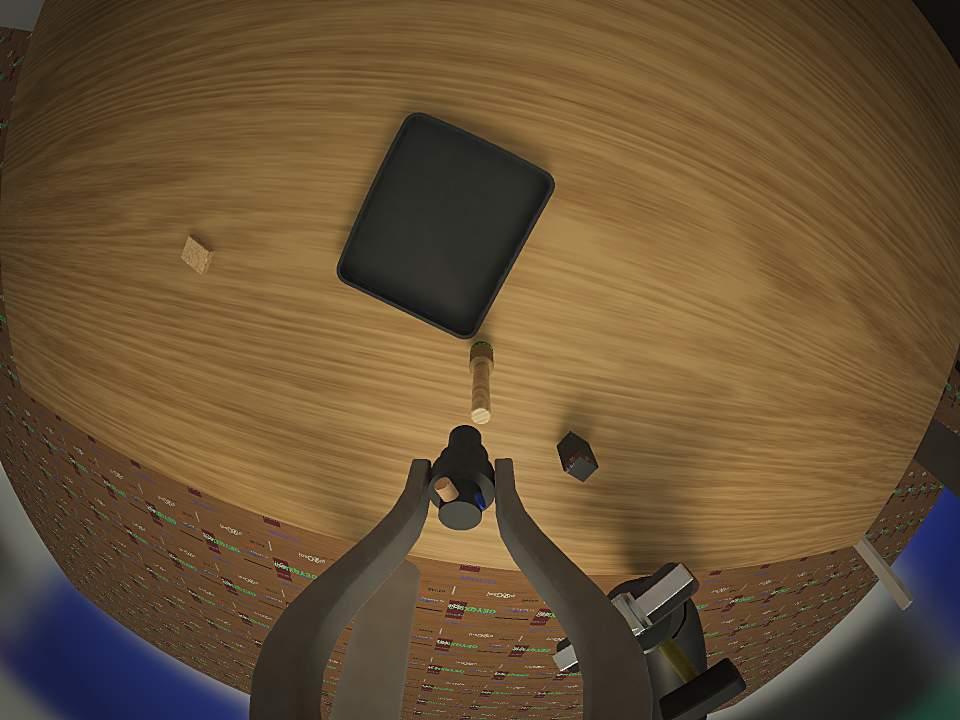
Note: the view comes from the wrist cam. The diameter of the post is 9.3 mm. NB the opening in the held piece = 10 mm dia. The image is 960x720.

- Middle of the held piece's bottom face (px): (465, 438)
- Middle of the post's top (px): (480, 416)
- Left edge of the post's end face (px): (471, 415)
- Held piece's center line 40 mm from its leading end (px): (460, 507)
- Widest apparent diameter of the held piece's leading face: 33 px
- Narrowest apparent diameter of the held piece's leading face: 26 px
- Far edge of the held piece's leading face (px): (464, 451)
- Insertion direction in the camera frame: [0.01, -0.36, 0.93]
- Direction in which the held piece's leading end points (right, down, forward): [0.01, -0.39, 0.92]
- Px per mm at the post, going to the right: 2.2
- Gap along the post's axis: 19.3 mm
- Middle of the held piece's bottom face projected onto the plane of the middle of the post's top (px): (467, 415)
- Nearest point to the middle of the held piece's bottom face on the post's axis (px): (480, 439)
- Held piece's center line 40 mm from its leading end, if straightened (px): (460, 504)

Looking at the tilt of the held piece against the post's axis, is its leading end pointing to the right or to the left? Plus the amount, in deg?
0°

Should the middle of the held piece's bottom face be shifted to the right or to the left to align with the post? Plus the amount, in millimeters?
Right, 6.1 mm

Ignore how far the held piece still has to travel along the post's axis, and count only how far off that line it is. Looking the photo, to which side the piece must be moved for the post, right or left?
Right

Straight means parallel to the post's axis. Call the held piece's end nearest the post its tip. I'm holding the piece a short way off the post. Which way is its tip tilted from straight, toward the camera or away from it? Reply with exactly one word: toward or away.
toward

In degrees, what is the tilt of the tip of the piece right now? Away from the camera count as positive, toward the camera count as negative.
-2°
